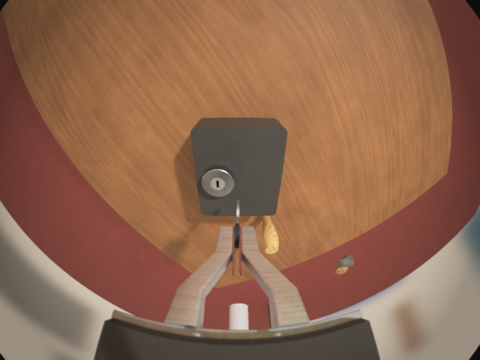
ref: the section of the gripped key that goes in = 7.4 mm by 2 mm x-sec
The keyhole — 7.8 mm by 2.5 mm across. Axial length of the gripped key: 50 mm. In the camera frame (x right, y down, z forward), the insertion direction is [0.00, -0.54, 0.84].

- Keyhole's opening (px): (217, 184)
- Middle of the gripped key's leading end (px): (238, 201)
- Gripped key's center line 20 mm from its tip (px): (237, 216)
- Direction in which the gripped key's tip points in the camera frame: [0.03, -0.53, 0.85]
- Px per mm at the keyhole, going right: 1.1
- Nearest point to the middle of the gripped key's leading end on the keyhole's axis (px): (216, 192)
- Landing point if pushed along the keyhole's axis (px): (238, 192)

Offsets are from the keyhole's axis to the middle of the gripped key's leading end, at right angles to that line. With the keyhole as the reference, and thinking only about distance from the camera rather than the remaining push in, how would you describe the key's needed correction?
Closer to the camera

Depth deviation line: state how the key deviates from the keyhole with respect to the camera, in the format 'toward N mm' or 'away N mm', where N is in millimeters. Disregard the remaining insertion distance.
away 7.6 mm

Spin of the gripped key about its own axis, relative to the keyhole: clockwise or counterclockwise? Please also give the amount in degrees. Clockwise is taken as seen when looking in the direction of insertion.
Unclear from this view: somewhere between 30 deg clockwise and 5 deg counterclockwise. I'd look again from closer, or from another side.
